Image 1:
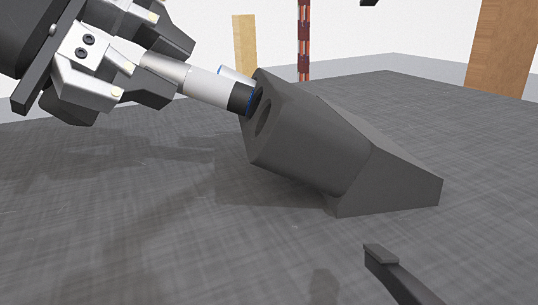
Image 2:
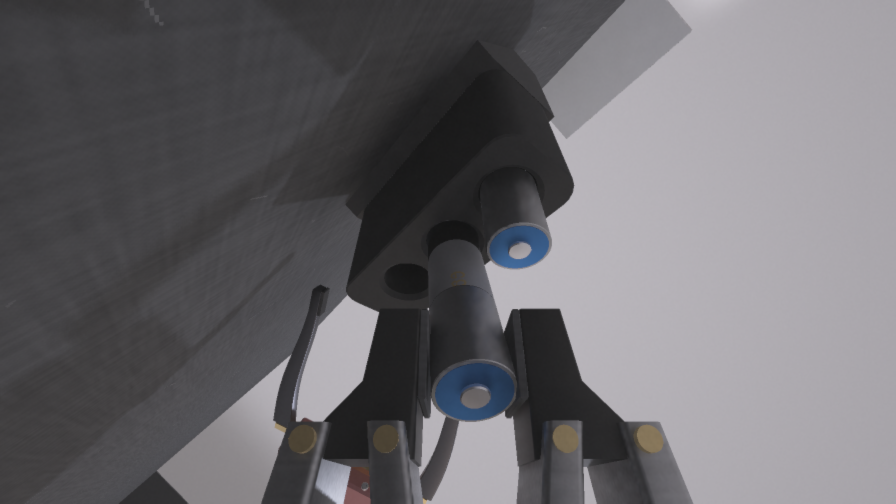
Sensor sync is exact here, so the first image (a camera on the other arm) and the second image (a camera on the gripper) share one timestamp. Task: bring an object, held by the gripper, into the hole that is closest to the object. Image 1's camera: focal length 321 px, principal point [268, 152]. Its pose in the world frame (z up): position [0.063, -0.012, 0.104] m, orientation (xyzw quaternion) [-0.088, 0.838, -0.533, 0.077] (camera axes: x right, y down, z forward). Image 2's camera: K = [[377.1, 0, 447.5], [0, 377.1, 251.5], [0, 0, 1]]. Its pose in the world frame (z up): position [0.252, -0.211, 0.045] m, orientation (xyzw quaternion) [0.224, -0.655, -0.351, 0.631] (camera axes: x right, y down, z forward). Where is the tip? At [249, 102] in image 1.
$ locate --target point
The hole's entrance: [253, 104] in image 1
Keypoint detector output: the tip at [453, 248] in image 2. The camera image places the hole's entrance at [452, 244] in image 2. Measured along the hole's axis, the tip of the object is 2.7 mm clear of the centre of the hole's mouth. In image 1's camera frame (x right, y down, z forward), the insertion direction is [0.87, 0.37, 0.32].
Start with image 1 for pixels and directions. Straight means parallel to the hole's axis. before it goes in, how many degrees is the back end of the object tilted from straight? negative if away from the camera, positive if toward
-16.5°
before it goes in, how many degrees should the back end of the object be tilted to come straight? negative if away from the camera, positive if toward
+16.5°
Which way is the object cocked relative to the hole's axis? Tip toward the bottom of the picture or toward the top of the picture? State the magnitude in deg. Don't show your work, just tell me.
up, 5.5°
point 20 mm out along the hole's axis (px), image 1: [223, 89]
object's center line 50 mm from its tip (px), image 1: [169, 73]
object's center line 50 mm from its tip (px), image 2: [467, 343]
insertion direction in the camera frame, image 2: [-0.01, -0.71, 0.71]
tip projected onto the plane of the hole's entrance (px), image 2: [453, 243]
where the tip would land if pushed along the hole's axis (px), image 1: [253, 104]
